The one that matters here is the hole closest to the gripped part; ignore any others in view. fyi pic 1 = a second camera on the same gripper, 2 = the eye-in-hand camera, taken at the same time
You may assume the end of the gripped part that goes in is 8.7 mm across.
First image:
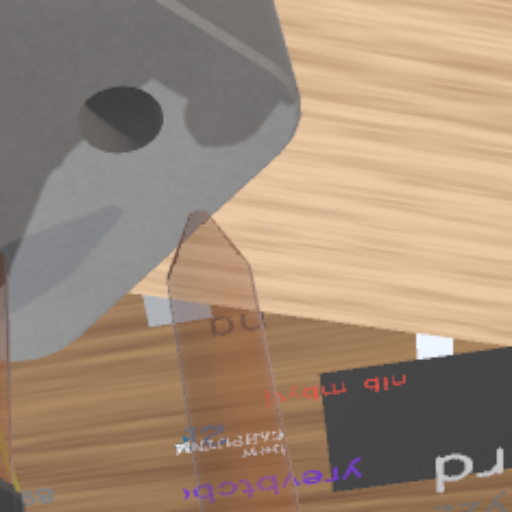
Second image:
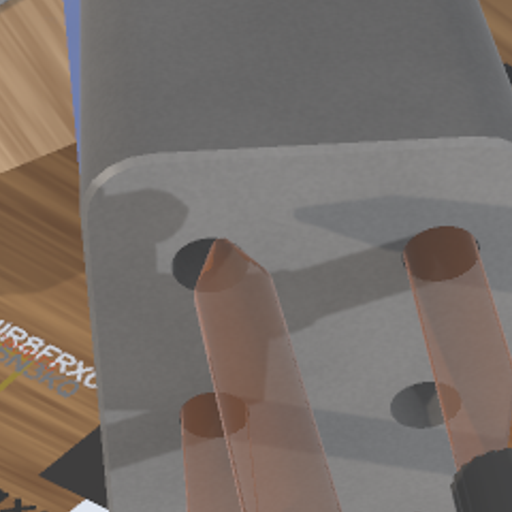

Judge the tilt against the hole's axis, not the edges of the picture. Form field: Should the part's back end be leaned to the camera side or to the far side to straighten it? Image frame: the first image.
The back end should be leaned 8° to the camera side.

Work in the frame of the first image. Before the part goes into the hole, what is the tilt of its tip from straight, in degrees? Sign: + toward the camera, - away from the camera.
+8°

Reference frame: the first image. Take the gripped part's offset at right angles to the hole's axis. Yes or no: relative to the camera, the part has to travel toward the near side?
Yes

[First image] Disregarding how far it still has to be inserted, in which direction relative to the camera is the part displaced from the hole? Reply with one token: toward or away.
away

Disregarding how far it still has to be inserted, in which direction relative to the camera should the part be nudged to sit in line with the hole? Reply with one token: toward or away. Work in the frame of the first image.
toward

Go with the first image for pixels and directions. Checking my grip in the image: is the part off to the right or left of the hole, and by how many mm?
Right, 6.7 mm

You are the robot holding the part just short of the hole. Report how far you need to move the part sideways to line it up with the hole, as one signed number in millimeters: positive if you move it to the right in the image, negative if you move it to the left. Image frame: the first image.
-6.7 mm
